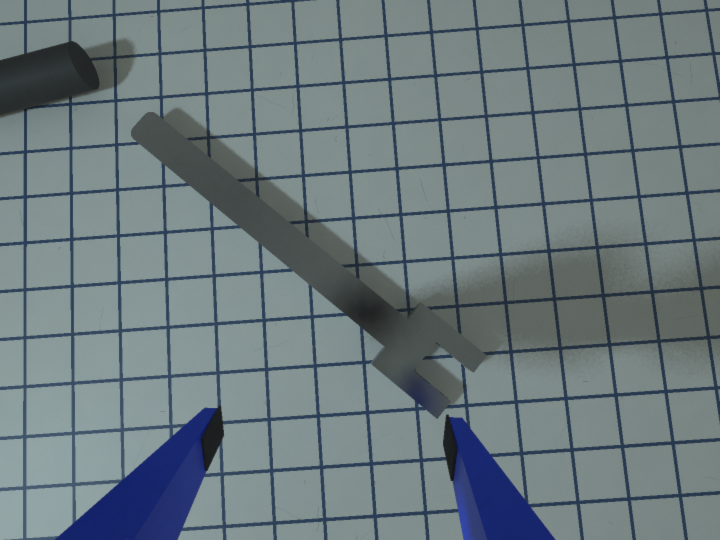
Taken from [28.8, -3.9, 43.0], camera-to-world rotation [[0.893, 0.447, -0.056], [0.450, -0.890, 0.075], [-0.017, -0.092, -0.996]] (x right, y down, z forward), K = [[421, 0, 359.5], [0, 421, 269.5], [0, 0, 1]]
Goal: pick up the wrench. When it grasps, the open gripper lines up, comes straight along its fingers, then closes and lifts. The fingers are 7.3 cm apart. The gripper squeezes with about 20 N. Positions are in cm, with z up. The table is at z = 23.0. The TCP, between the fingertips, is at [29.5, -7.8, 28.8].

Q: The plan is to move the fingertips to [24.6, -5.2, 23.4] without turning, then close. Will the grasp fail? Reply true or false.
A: true

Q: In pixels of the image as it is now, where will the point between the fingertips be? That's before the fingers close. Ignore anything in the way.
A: [274, 293]

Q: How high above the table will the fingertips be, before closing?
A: 0.4 cm
